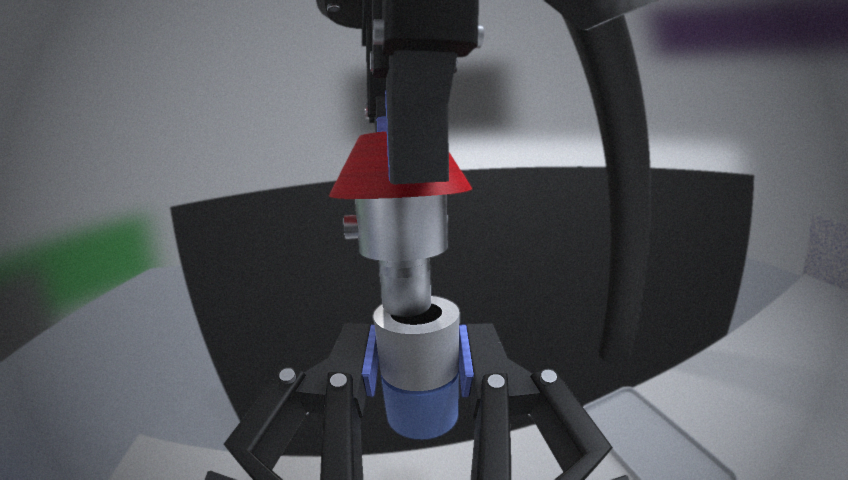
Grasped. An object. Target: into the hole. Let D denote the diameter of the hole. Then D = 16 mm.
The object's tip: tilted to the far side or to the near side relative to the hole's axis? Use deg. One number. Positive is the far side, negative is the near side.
1
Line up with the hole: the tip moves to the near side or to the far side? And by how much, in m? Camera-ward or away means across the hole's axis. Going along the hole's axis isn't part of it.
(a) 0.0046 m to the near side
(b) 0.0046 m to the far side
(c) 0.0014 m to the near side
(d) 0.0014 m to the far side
a
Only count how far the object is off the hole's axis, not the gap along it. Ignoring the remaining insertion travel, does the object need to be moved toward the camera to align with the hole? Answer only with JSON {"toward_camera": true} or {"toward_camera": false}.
{"toward_camera": true}
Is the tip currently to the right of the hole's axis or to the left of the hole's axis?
Left
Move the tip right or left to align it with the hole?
Right
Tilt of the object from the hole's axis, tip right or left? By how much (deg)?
0°
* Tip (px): (406, 305)
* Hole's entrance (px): (416, 312)
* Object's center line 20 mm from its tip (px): (403, 246)
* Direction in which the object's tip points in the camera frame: [0.04, 0.97, 0.25]
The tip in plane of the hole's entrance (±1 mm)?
Yes
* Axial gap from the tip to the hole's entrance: 0.0003 m
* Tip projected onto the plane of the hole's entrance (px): (407, 306)
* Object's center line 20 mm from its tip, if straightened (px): (403, 245)
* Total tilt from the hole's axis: 1°
